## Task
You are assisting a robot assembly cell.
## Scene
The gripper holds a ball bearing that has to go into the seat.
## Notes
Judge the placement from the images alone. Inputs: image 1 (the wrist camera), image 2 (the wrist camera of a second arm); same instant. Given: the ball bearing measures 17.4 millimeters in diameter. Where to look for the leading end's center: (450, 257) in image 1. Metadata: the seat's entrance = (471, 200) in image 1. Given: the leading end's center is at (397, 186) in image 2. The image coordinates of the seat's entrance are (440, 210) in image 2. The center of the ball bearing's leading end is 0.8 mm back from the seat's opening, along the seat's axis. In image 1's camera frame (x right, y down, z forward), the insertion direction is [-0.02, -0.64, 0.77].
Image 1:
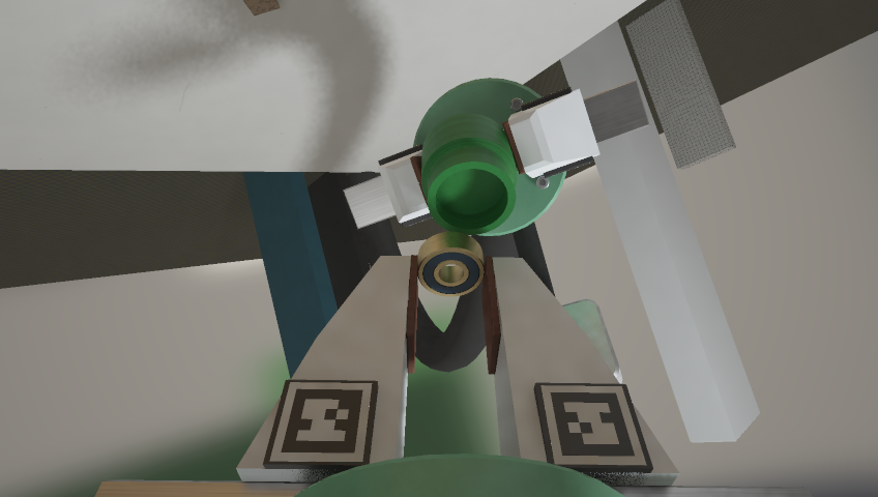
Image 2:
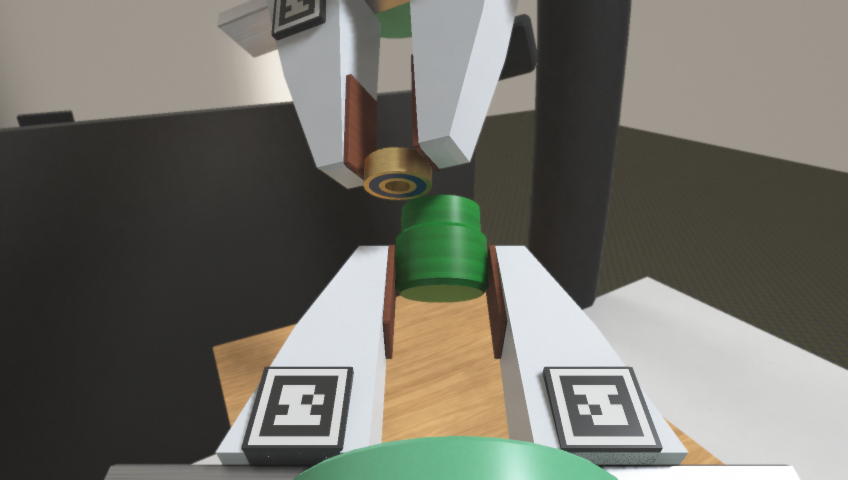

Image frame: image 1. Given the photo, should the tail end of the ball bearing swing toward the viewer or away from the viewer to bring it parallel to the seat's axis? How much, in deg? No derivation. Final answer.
0°
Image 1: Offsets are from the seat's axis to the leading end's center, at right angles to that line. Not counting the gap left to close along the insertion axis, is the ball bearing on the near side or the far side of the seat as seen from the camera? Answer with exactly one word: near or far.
far
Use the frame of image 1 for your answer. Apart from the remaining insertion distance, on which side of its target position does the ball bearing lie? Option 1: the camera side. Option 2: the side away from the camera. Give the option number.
2
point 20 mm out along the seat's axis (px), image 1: (477, 253)
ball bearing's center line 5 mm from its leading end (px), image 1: (451, 269)
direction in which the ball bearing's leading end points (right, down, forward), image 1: [-0.02, -0.64, 0.76]
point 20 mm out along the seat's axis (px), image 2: (439, 147)
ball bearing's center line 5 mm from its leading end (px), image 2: (398, 168)
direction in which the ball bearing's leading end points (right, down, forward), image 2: [0.00, 0.95, -0.32]
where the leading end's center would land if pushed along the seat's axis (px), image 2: (397, 189)
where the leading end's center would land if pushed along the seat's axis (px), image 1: (450, 255)
